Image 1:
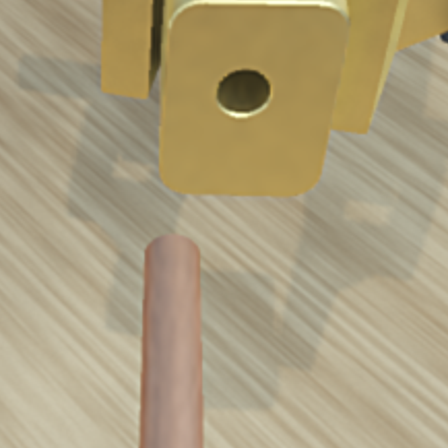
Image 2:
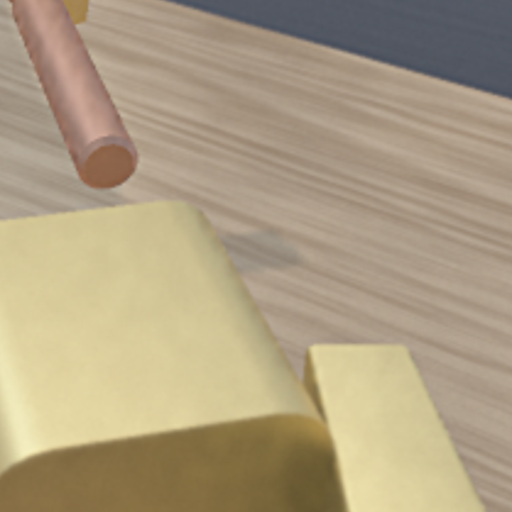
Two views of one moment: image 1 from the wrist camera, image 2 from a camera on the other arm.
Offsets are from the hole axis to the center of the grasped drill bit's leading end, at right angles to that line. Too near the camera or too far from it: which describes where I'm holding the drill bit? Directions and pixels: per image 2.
Too far from it.

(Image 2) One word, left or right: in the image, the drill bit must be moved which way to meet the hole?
left

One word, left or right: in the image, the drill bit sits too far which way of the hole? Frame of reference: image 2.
right

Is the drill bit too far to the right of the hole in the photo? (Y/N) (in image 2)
Y
